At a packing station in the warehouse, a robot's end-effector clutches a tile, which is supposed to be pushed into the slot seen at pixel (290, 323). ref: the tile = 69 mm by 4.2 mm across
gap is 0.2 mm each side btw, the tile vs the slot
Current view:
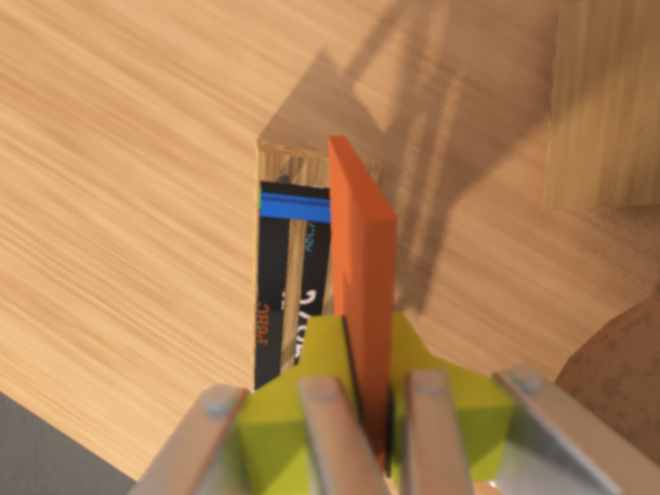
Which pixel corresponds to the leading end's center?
(339, 260)
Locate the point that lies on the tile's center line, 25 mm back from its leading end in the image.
(347, 300)
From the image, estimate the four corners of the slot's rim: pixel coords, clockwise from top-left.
(290, 219), (306, 220), (290, 403), (277, 402)
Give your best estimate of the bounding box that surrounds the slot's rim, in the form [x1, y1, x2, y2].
[277, 219, 306, 403]
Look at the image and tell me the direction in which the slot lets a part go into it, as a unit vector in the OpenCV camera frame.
[-0.08, -0.52, 0.85]
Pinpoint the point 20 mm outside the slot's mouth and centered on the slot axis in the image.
(288, 359)
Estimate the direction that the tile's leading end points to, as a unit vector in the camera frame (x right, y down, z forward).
[-0.08, -0.53, 0.85]
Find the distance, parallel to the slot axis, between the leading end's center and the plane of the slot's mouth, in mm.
1.4 mm
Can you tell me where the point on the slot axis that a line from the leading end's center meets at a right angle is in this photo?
(290, 325)
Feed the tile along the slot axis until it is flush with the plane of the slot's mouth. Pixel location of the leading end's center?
(338, 258)
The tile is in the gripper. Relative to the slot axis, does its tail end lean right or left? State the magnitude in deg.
0°
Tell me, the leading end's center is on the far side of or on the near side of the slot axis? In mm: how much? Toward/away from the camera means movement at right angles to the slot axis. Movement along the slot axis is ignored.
22.0 mm to the near side
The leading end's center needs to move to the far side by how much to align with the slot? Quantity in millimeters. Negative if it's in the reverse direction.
22.0
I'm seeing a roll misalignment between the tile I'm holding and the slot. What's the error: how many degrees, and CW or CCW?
9° CCW
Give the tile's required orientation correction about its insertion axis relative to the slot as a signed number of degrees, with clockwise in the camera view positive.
9°
